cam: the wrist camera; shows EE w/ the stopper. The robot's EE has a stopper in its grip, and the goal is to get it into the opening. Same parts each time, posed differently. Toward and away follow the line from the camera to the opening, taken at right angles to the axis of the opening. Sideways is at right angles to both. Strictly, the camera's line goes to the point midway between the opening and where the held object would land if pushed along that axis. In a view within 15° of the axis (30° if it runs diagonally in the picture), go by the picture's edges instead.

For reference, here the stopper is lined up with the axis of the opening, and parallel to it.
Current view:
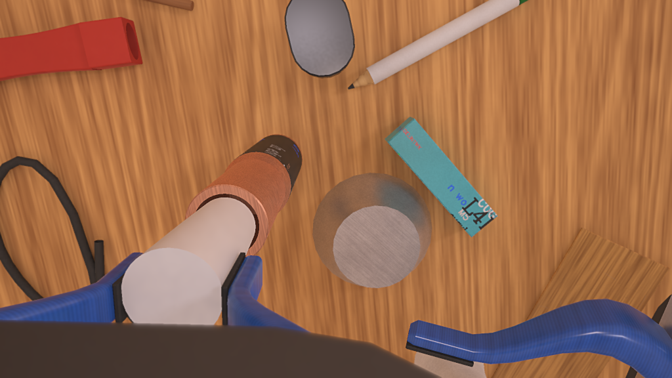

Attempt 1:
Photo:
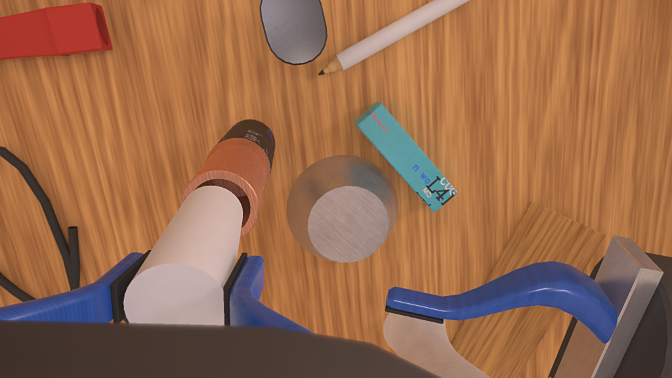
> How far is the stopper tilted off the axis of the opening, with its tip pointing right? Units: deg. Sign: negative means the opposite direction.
-2.6
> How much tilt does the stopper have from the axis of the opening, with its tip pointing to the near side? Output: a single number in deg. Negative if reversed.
5.1

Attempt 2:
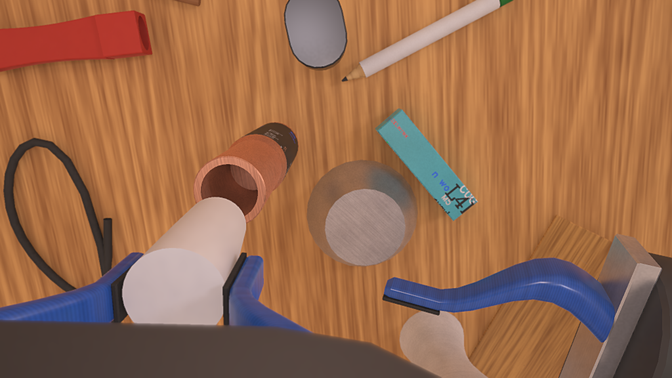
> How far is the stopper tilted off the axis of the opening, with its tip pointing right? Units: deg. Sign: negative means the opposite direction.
-4.3
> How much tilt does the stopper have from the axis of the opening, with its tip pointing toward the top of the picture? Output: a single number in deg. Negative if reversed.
0.2

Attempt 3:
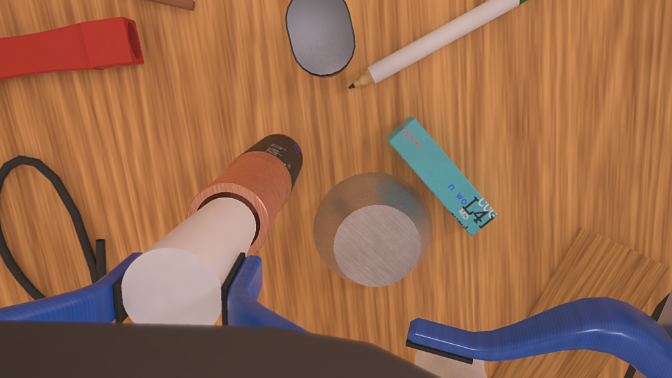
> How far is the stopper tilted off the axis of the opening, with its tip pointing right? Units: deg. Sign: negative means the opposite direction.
0.1
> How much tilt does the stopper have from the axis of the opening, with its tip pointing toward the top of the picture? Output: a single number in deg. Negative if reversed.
0.0

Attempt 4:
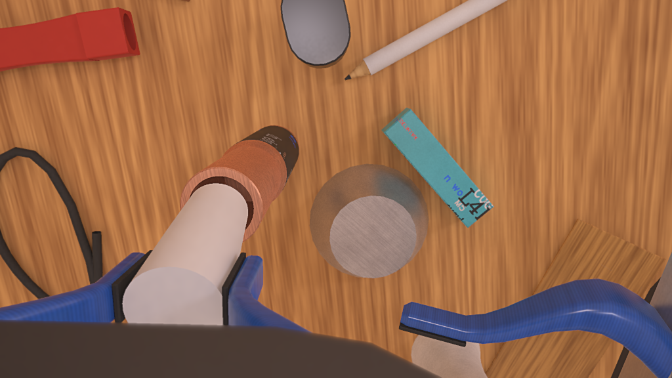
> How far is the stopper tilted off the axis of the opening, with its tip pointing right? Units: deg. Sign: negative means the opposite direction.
-2.8
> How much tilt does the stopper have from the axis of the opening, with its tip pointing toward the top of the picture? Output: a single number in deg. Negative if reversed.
10.0

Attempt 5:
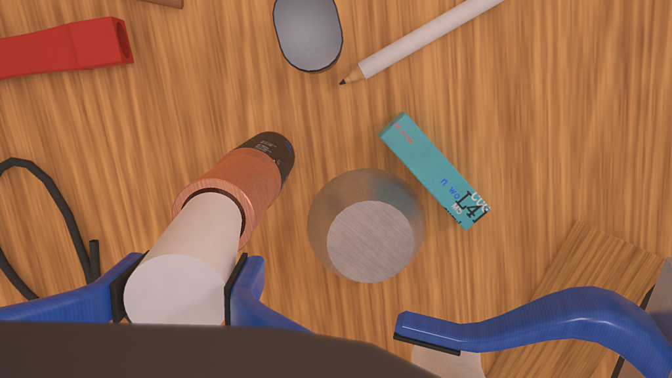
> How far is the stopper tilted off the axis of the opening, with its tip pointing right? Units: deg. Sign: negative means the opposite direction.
-6.2
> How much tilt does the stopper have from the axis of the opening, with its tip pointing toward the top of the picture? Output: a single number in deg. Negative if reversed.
3.5

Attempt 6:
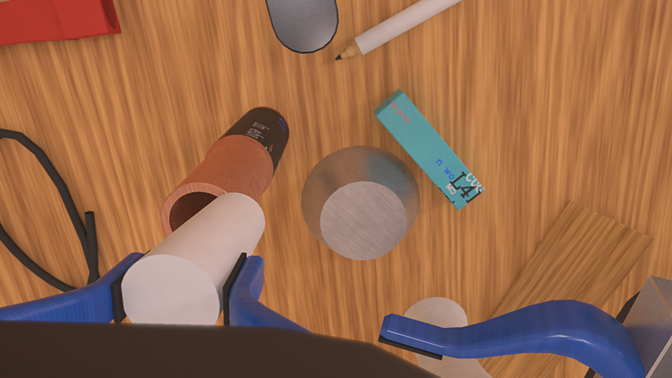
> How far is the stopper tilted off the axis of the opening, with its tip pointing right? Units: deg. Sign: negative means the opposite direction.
5.5
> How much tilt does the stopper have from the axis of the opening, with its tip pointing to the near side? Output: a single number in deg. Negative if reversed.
-0.4

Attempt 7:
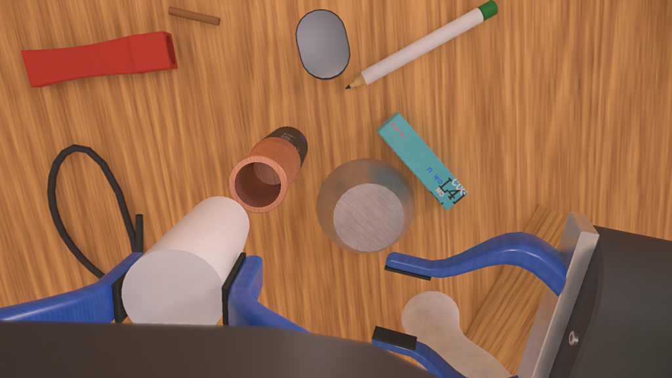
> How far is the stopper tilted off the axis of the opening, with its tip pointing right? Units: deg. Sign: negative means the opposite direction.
-2.8
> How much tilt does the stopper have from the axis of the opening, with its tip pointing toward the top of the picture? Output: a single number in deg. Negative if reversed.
0.9
